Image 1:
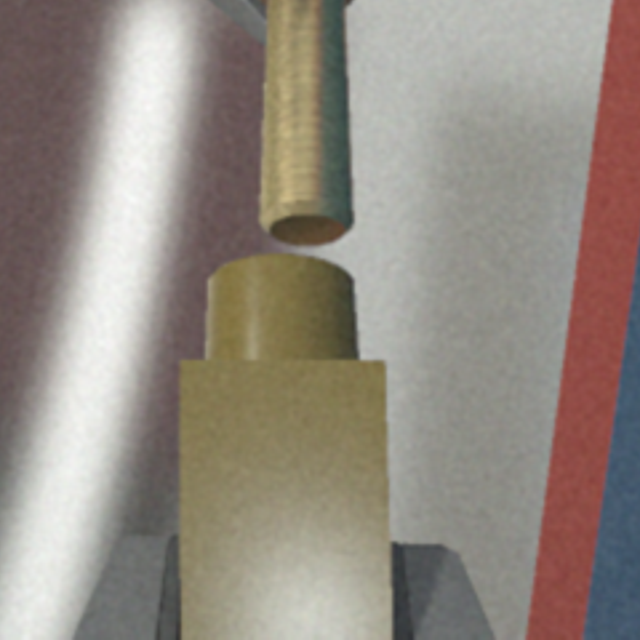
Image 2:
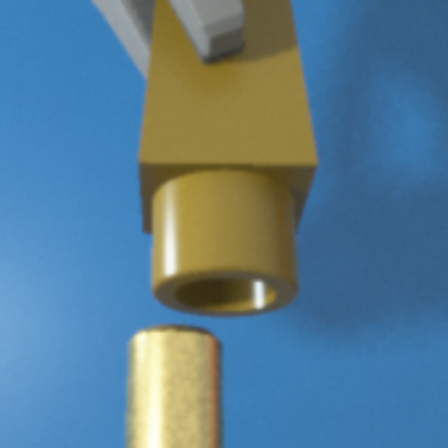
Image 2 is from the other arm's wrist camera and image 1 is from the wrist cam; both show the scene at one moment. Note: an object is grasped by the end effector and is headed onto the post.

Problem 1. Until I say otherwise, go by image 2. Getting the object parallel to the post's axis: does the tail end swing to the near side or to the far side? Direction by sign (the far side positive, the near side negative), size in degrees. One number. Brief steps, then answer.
Leading end at (224, 295)
20 mm back along its center line: (221, 133)
If it were straight, that would be at (221, 130)
The difference has a component of 2.4 px to the far side
At about 4.0 px/mm, that's 2.4 / 4.0 = 0.6 mm
Its tail end leans asin(0.6 / 20) = 2° that way, so its leading end points to the near side
Final answer: -2
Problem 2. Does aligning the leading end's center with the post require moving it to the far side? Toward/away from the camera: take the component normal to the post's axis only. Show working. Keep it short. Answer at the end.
Image 2: leading end at (224, 295), post at (175, 334)
Image 1: leading end at (281, 282), post at (307, 231)
Let g be the gap along the axis, d the offset away from image 2's camera, and s the offset to the right in image 2
s ≈ 5.3 mm
In image 2 it looks 4.1 mm out along the axis: 0.97 g - 0.26 d + 0.01 s = 4.1
In image 1 it looks -2.8 mm across the axis (right is positive): 1.0 d - 0.05 s = -2.8
Solving: g = 3.5 mm, d = -2.5 mm
Final answer: Yes
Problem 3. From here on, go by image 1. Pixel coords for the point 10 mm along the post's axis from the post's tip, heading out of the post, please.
(307, 326)
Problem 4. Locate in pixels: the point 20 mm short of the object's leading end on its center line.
(284, 493)
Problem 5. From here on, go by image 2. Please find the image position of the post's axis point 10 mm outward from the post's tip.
(176, 246)
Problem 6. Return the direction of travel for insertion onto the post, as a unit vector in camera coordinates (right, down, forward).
[-0.03, 0.88, -0.47]
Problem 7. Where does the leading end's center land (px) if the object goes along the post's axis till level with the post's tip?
(225, 328)
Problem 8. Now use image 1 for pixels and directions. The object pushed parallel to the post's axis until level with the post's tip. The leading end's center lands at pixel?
(281, 250)
